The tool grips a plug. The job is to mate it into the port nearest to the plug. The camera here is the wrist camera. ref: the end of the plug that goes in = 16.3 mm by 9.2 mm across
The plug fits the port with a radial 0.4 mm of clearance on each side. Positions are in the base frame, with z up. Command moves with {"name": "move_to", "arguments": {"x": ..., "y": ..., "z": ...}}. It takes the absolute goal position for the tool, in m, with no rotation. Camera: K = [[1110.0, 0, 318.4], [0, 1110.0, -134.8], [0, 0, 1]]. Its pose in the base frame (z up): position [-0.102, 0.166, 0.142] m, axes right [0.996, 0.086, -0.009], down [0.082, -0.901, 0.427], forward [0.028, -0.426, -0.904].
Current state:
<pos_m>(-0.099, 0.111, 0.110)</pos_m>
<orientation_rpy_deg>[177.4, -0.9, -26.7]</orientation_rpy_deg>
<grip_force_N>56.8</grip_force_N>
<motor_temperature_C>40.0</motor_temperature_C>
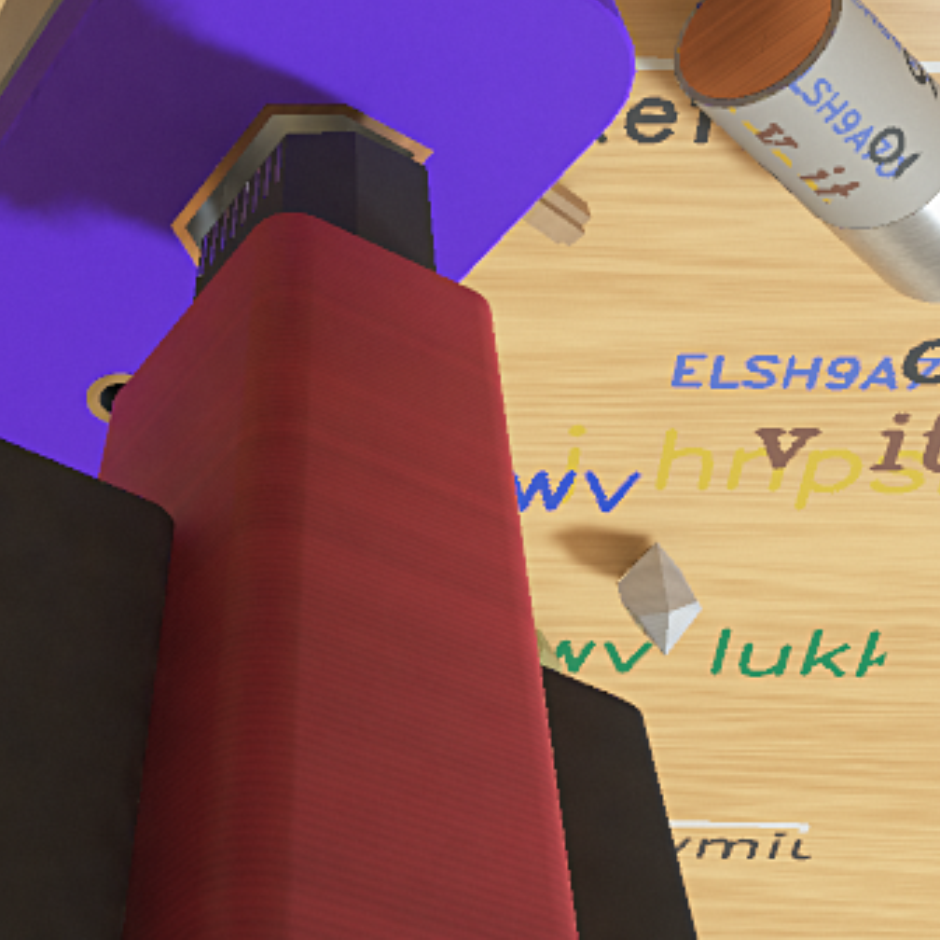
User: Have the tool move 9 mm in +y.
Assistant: {"name": "move_to", "arguments": {"x": -0.099, "y": 0.120, "z": 0.110}}

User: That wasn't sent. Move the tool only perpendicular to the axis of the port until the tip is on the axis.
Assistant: {"name": "move_to", "arguments": {"x": -0.100, "y": 0.110, "z": 0.110}}
